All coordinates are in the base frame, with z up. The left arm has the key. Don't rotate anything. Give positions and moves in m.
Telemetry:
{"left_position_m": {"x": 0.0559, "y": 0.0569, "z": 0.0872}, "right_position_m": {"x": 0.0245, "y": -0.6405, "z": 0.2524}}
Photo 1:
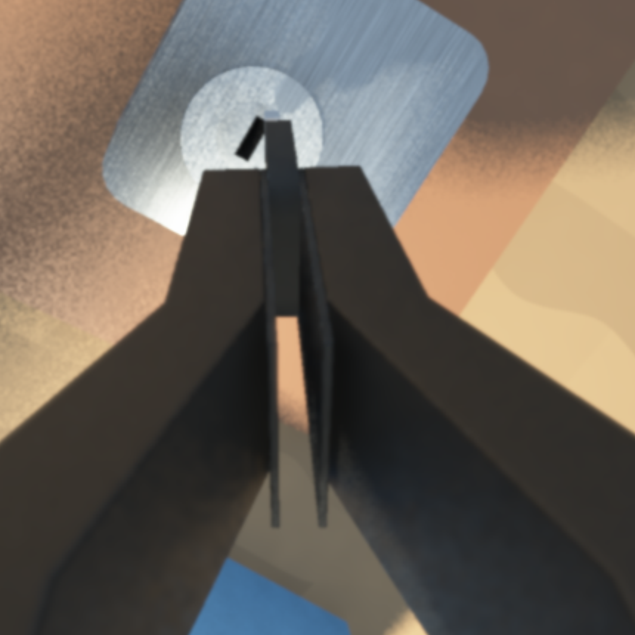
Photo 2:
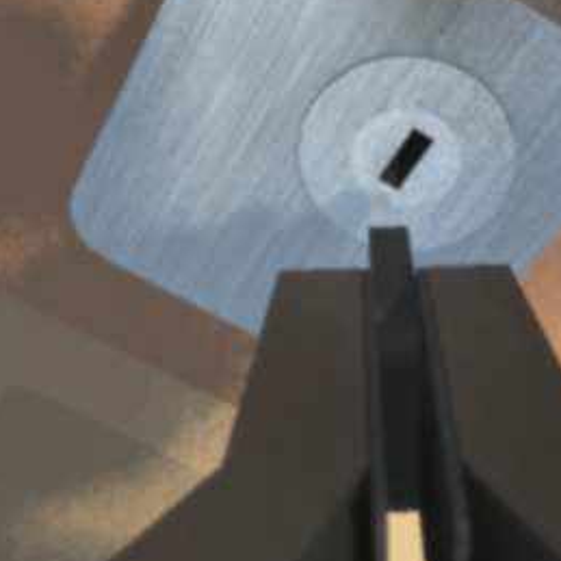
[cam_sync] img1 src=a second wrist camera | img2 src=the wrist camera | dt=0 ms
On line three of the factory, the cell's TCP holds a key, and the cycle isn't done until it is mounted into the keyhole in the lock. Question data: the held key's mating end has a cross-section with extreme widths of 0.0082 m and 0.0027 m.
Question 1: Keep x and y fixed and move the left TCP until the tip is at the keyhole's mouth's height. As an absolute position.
{"x": 0.0559, "y": 0.0569, "z": 0.0817}
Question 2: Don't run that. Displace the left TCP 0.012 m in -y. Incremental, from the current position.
{"x": 0.0000, "y": -0.0120, "z": 0.0000}
